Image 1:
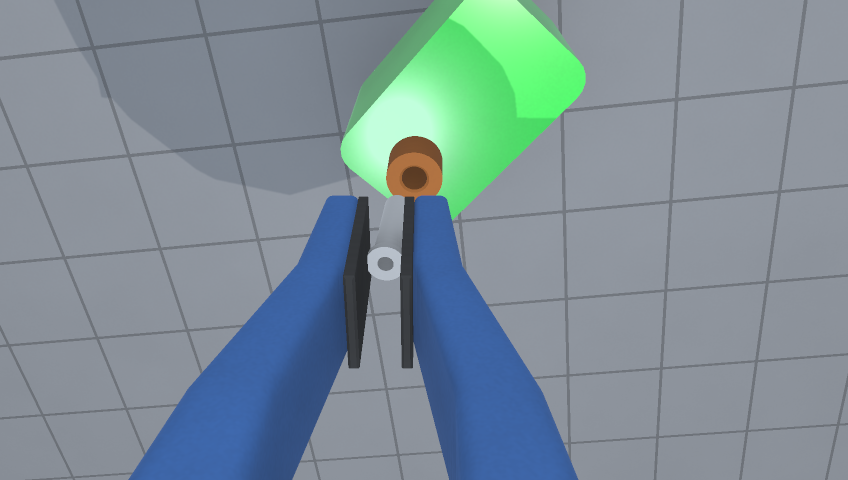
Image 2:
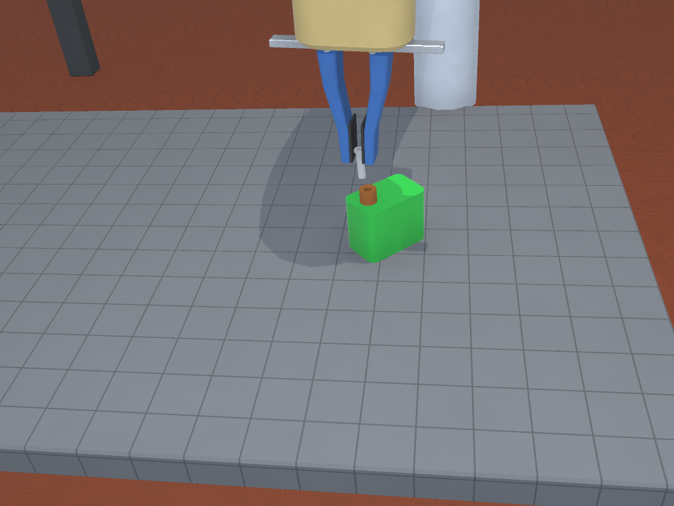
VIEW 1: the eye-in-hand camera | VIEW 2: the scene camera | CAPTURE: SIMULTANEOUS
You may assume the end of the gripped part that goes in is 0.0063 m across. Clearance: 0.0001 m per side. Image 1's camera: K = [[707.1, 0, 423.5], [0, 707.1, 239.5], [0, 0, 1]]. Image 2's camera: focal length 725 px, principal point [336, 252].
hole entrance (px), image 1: [414, 179]
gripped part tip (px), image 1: [397, 206]
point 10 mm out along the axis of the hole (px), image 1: [412, 195]
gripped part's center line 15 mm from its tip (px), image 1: [391, 236]
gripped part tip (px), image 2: [362, 176]
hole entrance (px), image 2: [367, 188]
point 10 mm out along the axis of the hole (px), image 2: [367, 178]
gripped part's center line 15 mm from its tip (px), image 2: [360, 161]
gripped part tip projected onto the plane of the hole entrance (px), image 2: [363, 189]
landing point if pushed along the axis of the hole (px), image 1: [400, 185]
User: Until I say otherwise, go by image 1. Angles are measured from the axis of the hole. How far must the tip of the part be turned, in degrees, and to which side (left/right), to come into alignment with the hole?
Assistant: 2 degrees, left
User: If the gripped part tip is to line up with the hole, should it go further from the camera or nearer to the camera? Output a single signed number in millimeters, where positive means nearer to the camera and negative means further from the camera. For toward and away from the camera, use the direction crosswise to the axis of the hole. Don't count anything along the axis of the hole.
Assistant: +2.3
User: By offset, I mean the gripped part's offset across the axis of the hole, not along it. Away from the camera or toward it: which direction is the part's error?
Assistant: Away from the camera.
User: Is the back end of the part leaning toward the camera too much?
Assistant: No
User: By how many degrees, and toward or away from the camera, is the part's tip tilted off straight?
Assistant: 2 degrees, toward the camera.
